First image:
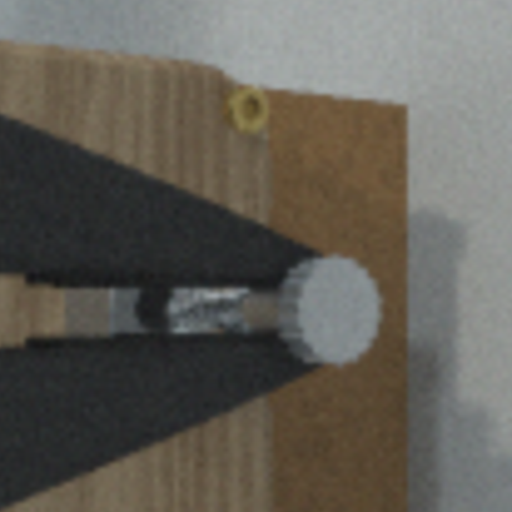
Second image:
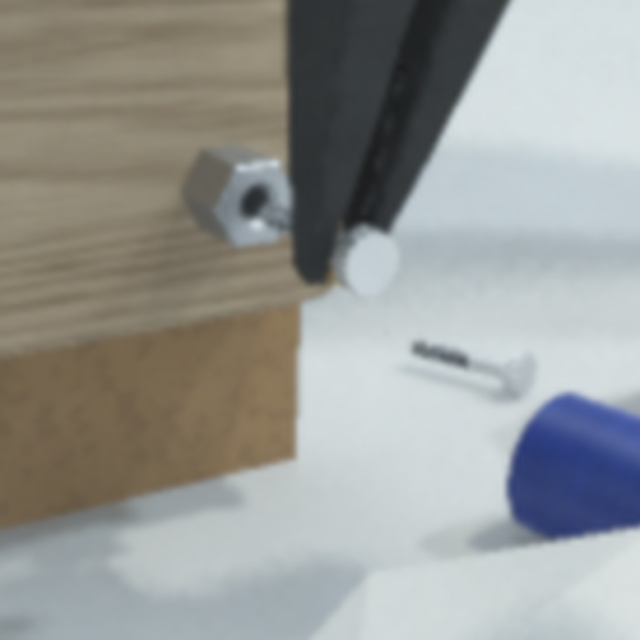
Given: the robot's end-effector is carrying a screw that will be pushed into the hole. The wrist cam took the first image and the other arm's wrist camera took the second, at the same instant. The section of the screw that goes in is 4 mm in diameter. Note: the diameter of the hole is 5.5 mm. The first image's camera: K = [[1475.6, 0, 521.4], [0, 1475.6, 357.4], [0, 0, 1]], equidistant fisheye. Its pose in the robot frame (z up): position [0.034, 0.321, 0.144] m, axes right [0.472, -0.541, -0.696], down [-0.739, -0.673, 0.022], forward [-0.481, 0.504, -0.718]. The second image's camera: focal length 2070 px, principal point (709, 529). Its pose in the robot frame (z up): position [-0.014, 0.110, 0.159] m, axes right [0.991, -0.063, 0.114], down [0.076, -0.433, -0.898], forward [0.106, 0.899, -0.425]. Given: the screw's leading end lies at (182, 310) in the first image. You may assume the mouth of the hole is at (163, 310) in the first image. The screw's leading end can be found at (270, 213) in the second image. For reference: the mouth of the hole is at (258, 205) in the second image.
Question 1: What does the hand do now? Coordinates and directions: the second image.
It's lined up and straight, so guide it straight in.
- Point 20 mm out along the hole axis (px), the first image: (275, 310)
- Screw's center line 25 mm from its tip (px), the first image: (332, 310)
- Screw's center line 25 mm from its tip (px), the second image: (368, 262)
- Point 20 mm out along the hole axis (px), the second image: (335, 243)
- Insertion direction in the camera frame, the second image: [-0.70, -0.38, 0.61]
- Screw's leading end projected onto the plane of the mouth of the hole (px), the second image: (258, 207)
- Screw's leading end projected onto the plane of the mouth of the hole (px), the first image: (166, 310)
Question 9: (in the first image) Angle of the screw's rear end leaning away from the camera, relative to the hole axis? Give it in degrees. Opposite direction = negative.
0
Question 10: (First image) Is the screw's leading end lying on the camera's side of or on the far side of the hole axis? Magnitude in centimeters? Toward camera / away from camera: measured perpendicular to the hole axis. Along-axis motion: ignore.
0.0 cm
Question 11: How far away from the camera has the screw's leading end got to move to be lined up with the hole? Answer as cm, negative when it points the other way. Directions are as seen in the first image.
0.0
